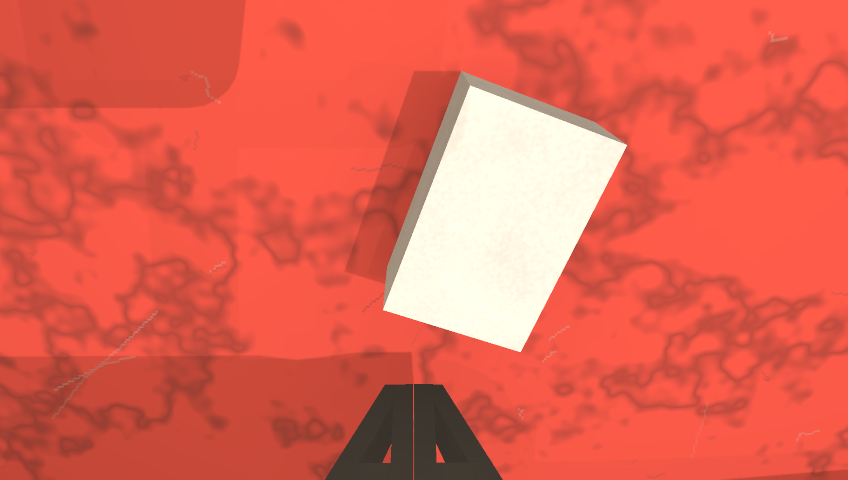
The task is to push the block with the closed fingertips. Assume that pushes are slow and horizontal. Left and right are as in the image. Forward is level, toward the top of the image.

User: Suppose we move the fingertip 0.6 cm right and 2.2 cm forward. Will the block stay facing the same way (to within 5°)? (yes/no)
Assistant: yes

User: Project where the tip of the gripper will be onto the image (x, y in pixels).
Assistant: [450, 294]
